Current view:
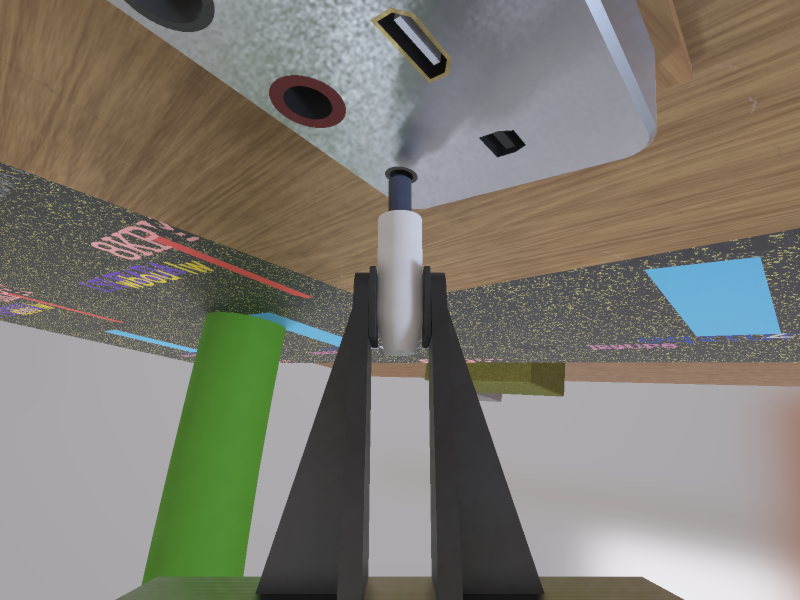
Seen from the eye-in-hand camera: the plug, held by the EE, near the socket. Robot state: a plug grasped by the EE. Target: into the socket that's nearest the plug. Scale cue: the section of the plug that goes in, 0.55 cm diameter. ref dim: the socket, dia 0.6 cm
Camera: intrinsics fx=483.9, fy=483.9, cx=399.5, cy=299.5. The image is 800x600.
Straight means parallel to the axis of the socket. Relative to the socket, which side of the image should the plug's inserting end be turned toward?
Right
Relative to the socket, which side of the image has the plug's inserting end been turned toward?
Left
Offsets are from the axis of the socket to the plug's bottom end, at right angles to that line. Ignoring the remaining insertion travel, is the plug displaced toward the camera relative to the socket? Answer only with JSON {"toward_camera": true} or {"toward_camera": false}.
{"toward_camera": true}
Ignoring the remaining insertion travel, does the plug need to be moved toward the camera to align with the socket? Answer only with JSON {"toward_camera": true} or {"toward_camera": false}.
{"toward_camera": false}
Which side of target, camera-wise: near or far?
Near.
